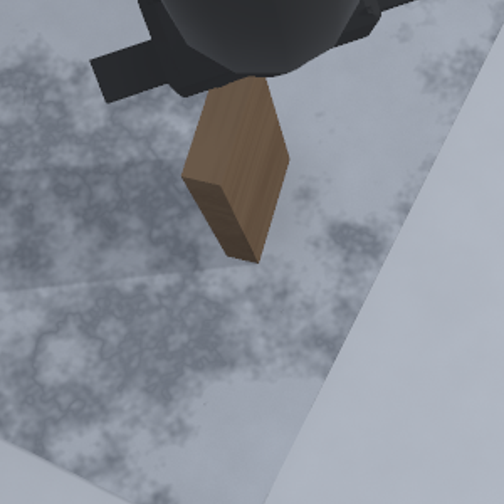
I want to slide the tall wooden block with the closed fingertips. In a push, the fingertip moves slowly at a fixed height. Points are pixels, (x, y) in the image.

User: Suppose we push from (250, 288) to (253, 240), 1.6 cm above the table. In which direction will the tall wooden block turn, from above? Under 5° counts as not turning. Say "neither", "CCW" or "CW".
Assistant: neither

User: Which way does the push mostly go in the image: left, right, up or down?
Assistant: up
